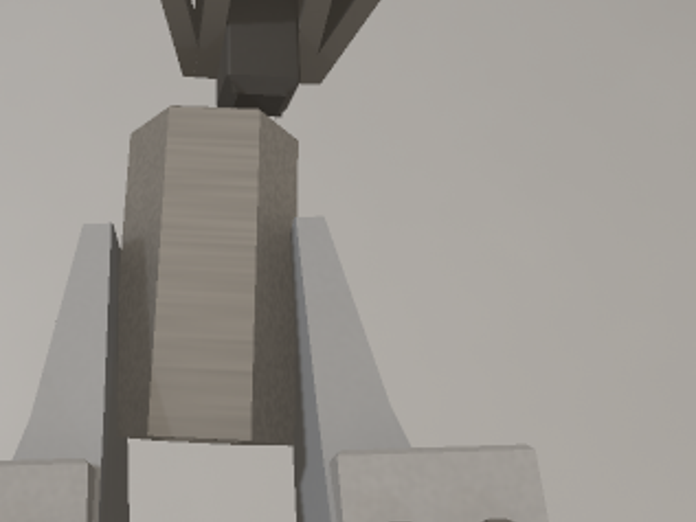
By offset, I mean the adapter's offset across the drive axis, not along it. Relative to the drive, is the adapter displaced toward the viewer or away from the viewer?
Toward the viewer

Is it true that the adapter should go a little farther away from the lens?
Yes

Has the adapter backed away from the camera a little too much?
No

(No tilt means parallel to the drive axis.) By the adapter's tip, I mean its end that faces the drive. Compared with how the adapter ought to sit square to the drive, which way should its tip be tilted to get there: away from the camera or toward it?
Away from the camera

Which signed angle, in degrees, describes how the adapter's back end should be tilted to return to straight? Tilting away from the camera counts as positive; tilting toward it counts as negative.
-2.4°

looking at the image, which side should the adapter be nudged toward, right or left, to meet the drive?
right

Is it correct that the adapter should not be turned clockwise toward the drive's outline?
No

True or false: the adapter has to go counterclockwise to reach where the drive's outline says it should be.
False.

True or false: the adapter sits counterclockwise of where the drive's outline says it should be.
True.

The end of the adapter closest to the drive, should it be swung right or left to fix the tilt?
It should be swung left.

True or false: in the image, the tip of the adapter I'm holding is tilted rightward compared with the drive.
True

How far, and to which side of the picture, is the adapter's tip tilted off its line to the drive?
2.9° to the right
